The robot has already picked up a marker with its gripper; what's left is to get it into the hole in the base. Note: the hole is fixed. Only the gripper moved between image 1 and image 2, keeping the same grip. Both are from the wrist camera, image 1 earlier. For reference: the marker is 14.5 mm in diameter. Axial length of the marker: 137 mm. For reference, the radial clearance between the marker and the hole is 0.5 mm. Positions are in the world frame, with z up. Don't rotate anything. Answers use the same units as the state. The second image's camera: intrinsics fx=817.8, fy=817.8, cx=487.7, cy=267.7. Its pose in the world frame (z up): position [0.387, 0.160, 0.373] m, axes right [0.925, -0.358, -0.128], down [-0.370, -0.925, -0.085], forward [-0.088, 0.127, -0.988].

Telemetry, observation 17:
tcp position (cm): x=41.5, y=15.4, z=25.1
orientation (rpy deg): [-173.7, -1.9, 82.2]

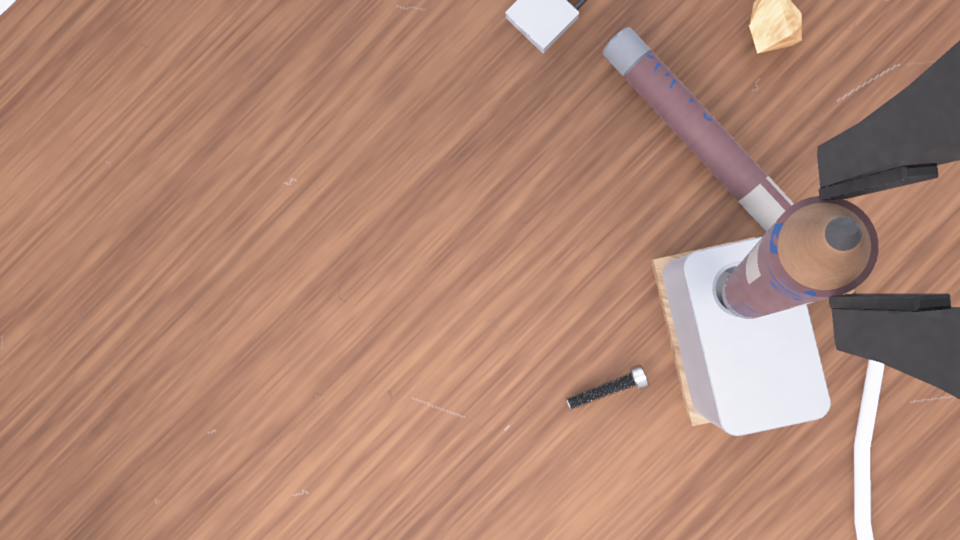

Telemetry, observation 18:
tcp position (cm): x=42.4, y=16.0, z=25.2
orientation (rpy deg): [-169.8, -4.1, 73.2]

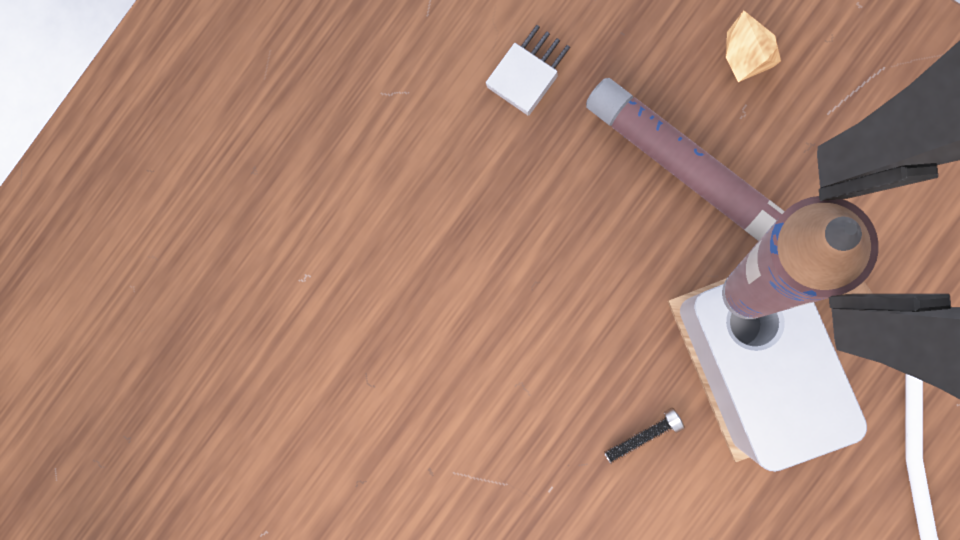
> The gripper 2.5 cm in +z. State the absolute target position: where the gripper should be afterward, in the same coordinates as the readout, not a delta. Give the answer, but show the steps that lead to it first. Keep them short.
Now at x=42.4, y=16.0, z=25.2
Move by x=0.0, y=0.0, z=2.5
x: 42.4 + 0.0 = 42.4
y: 16.0 + 0.0 = 16.0
z: 25.2 + 2.5 = 27.7
So: x=42.4, y=16.0, z=27.7
